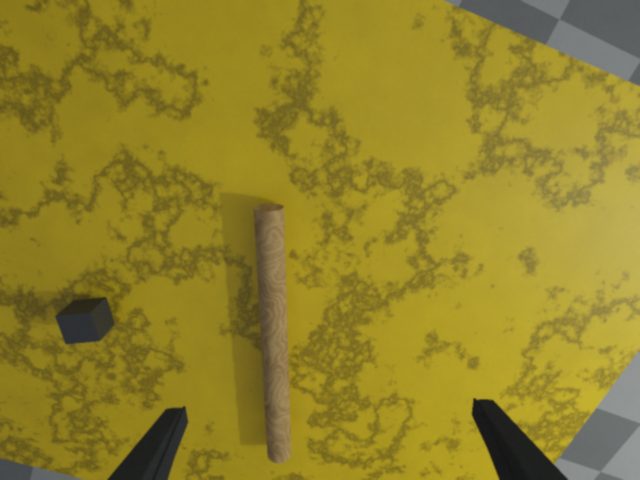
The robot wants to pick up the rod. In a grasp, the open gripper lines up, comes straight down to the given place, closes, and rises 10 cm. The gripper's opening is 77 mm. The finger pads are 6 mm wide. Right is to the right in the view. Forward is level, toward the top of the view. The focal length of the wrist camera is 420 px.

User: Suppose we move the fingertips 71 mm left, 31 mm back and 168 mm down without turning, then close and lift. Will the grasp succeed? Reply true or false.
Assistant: false
